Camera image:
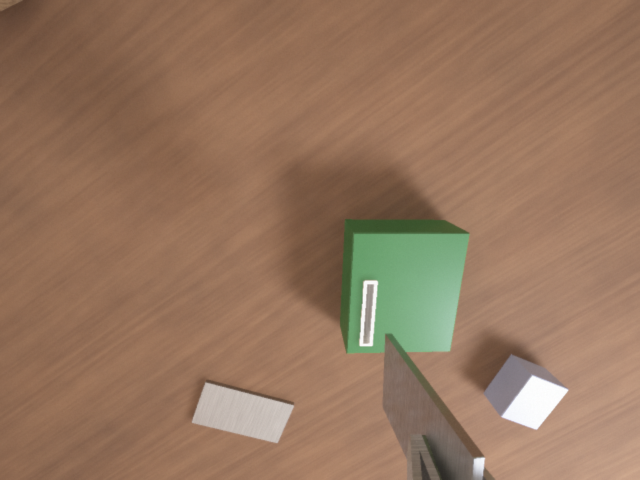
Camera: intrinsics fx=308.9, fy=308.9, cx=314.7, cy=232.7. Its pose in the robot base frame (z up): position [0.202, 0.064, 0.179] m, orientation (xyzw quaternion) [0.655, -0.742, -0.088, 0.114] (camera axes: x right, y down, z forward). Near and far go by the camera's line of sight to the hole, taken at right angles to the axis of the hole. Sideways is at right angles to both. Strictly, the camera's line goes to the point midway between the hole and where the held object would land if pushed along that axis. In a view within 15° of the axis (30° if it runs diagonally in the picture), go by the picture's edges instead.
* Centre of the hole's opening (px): (368, 314)
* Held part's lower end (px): (386, 370)
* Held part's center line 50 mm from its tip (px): (444, 470)
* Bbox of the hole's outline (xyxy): [362, 283, 374, 343]
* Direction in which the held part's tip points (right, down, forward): [-0.11, -0.16, 0.98]
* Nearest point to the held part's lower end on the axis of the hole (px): (384, 354)
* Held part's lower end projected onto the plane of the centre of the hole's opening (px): (370, 328)

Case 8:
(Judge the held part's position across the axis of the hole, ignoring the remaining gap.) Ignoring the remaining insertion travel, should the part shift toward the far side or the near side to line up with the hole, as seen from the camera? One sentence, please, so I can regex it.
It should shift toward the near side.

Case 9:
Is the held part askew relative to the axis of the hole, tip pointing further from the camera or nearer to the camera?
Further

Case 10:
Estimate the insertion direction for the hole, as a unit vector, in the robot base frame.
[0.00, 0.00, -1.00]

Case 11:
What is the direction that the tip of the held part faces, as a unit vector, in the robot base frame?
[-0.12, 0.08, -0.99]

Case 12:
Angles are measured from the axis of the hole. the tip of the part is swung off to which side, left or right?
left

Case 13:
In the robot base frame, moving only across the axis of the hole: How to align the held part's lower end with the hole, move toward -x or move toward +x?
+x

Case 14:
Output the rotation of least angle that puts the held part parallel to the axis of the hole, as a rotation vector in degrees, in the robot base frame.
[-4, -7, 0]
